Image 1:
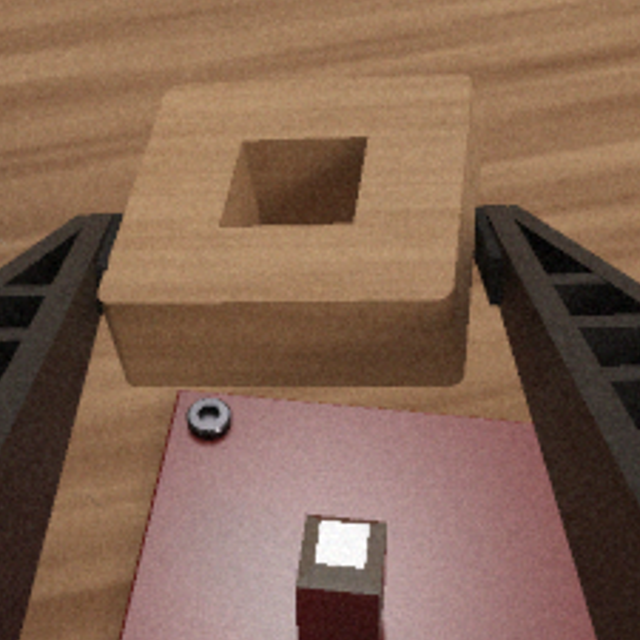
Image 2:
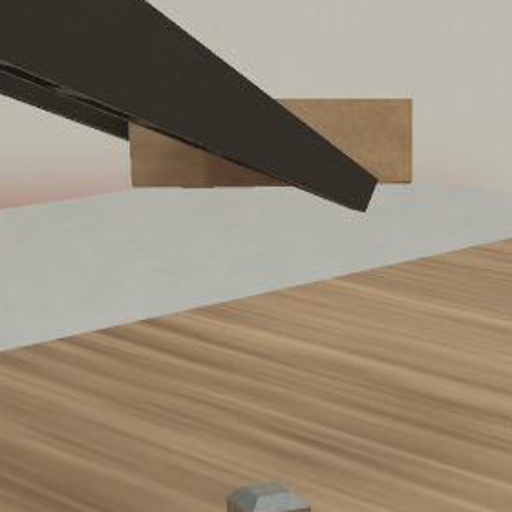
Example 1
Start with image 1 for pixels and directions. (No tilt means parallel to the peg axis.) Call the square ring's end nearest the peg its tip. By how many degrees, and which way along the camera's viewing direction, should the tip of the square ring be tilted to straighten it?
3.7° away from the camera

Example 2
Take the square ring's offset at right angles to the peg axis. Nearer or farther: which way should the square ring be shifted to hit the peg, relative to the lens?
Nearer

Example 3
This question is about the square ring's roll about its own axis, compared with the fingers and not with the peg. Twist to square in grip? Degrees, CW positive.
-9.0°

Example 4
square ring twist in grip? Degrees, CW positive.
+9.0°

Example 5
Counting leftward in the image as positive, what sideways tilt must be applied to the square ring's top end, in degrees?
-8.1°

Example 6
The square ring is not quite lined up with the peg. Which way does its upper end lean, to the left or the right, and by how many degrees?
To the left, 8.1°

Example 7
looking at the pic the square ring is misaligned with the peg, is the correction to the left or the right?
to the right

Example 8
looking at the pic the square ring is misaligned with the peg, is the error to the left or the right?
to the left

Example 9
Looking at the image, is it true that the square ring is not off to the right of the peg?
Yes
